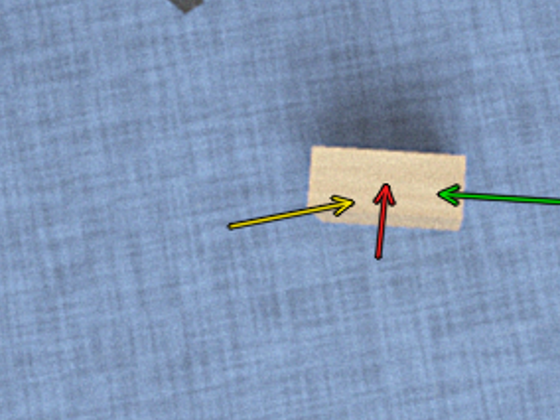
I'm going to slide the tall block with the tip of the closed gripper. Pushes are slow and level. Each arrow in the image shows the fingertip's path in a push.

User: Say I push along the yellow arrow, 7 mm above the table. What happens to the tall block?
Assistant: It slides along with almost no turn.
